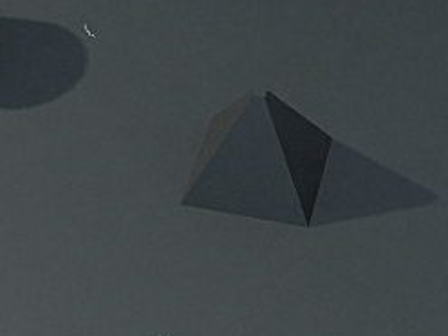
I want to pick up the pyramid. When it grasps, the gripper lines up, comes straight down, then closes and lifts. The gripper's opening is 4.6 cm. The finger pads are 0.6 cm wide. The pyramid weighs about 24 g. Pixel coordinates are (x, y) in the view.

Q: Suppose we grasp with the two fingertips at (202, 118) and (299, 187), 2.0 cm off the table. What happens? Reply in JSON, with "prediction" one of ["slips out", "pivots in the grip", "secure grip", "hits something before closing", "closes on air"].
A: {"prediction": "slips out"}
